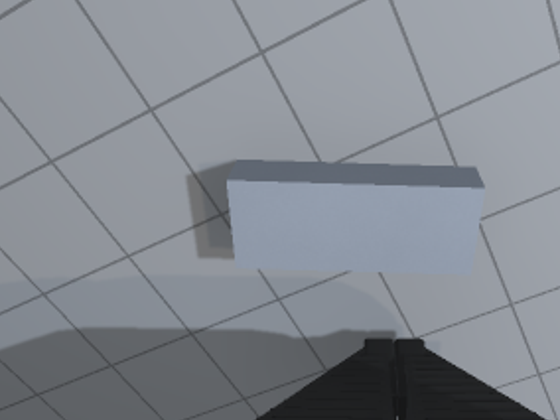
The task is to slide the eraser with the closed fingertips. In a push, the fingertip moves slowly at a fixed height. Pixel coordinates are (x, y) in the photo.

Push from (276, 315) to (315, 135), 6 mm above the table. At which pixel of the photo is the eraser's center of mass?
(355, 217)

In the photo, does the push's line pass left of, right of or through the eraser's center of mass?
Left of it

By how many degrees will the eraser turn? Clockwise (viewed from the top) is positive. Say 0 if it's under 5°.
56
